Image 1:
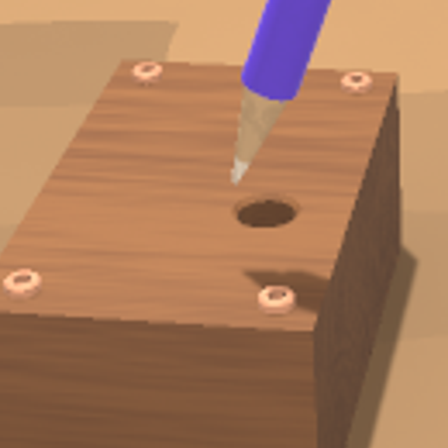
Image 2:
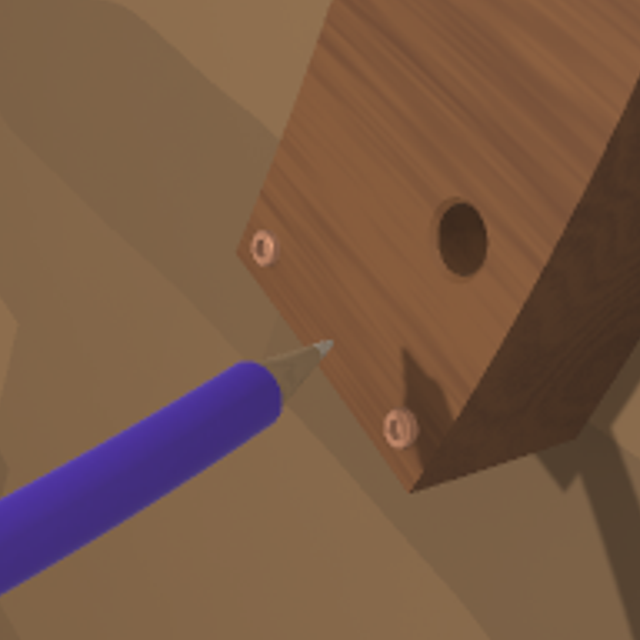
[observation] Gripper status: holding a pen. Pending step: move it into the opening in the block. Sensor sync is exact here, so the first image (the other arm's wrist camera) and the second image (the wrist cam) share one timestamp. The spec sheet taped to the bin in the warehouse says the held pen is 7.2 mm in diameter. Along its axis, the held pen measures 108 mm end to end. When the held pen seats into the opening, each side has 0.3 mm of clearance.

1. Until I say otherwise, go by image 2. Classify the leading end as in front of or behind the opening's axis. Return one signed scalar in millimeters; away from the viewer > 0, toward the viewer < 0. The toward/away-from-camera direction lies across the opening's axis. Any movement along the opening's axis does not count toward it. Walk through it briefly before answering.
Image 2: leading end at (331, 342), opening at (457, 240)
Image 1: leading end at (234, 182), opening at (266, 210)
Let g be the gap along the axis, d the offset away from image 2's camera, and s the offset downward in image 2
s ≈ 8.1 mm
In image 2 it looks 15.1 mm out along the axis: 0.71 g + 0.71 d - 0.03 s = 15.1
In image 1 it looks 3.8 mm out along the axis: 0.87 g - 0.28 d - 0.41 s = 3.8
Solving: g = 11.5 mm, d = 10.2 mm
Final answer: 10.2
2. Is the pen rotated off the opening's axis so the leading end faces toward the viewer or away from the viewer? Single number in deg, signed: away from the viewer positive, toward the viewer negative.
15
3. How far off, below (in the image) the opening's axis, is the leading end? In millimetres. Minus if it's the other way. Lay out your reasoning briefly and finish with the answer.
Leading end at (331, 342), opening at (457, 240)
Gap along the axis ≈ 11.5 mm
Pushed straight in, it lands at (407, 326)
Its miss has a component of 74.2 px toward the bottom of the picture
Scale that way ≈ 9.14 px/mm
Offset = 74.2 / 9.14 = 8.1 mm
Final answer: 8.1
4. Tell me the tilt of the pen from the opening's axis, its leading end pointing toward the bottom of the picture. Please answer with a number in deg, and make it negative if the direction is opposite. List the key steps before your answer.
Leading end at (331, 342)
30 mm back along its center line: (155, 456)
If it were straight, that would be at (92, 385)
The difference has a component of 75.1 px toward the bottom of the picture
At about 10.46 px/mm, that's 75.1 / 10.46 = 7.2 mm
Its tail end leans asin(7.2 / 30) = 14° that way, so its leading end points toward the top of the picture
Final answer: -14
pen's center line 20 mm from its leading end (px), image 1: (282, 47)
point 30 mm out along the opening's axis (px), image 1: (254, 5)
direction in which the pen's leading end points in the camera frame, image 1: [-0.33, 0.84, 0.43]
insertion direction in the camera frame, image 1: [0.01, 0.90, 0.44]
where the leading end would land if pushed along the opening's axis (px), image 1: (239, 260)
